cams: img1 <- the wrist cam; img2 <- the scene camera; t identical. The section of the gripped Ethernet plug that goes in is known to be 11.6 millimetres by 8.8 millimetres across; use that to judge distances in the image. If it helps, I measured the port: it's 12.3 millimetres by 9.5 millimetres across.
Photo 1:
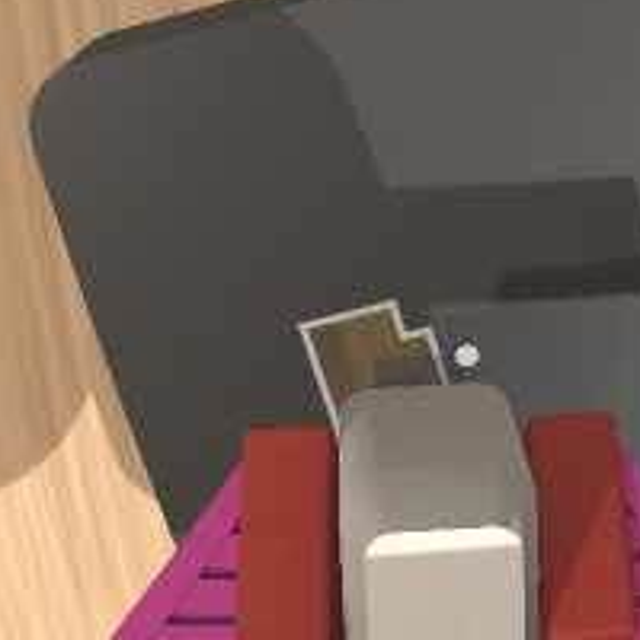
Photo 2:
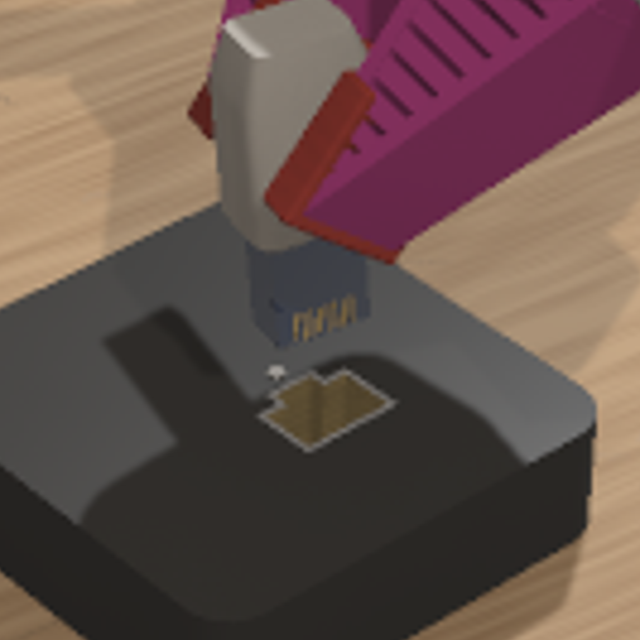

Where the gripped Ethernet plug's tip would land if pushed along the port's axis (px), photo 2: (309, 389)
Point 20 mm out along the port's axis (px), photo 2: (332, 268)
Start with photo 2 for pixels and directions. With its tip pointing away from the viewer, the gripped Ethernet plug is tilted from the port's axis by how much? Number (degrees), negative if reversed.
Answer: -1
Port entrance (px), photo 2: (327, 410)
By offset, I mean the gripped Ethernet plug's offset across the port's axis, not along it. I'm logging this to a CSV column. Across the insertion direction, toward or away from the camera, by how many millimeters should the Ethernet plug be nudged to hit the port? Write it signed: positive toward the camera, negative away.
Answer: 3.6
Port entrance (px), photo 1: (369, 380)
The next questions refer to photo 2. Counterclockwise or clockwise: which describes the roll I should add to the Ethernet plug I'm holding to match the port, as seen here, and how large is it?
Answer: Counterclockwise, 14°.
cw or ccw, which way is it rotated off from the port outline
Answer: cw
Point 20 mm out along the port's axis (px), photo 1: (360, 471)
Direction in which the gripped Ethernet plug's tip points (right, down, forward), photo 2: [0.09, 0.82, 0.56]
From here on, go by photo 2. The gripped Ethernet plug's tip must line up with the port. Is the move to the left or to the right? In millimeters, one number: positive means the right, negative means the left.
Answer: 2.1
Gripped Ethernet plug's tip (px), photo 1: (417, 420)
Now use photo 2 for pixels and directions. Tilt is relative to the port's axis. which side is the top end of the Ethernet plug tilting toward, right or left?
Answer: left
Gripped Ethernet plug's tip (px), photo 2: (311, 320)
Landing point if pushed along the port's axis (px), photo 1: (418, 377)
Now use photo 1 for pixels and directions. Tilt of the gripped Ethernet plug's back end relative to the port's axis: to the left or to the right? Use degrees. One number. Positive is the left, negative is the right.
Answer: -3
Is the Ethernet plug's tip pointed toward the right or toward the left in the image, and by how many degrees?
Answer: Toward the left, 3°
